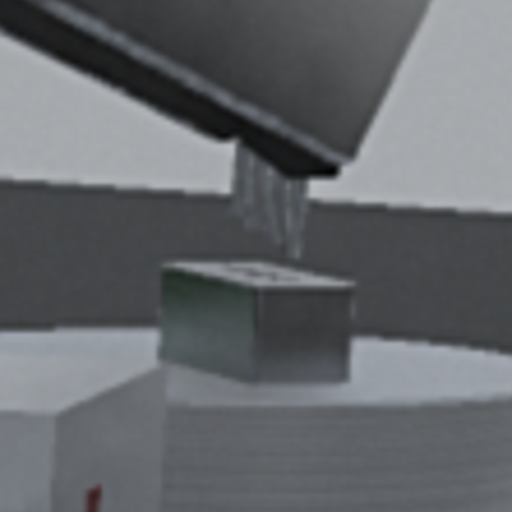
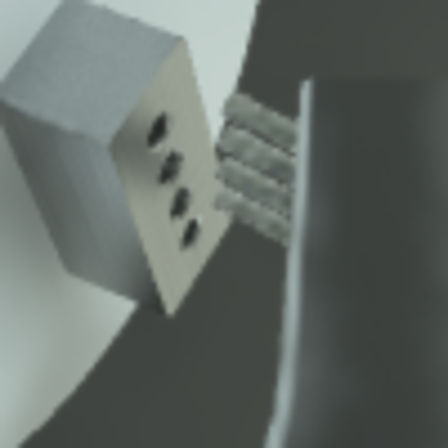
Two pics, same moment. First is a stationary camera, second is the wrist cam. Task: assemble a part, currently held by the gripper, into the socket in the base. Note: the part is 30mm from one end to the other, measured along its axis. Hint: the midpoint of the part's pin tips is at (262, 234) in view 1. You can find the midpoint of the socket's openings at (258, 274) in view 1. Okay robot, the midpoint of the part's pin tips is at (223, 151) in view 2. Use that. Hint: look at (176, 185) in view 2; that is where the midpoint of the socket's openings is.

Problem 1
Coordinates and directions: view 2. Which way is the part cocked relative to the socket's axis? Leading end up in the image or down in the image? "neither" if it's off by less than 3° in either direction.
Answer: up

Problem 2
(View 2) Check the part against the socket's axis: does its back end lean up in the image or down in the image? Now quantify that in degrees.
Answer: down, 6°

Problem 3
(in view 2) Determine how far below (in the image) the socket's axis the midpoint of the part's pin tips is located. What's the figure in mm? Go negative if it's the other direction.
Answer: -3.9

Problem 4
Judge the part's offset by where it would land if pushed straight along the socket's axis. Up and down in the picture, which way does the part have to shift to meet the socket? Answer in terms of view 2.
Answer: Down

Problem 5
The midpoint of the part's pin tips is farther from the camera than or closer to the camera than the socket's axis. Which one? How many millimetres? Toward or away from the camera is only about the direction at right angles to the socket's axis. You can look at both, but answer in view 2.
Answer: closer, 2.9 mm

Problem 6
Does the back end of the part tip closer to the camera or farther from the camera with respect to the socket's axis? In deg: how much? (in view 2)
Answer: farther, 11°

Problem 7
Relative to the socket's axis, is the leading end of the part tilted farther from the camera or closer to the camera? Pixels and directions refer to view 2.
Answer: closer
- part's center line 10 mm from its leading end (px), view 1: (275, 142)
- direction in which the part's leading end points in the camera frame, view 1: [-0.15, 0.98, 0.11]
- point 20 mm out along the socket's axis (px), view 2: (400, 275)
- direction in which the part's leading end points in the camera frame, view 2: [-0.88, -0.47, 0.03]
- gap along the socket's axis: 3.8 mm
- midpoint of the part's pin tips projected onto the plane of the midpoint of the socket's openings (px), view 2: (180, 135)
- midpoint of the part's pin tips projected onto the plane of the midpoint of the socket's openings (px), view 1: (260, 270)
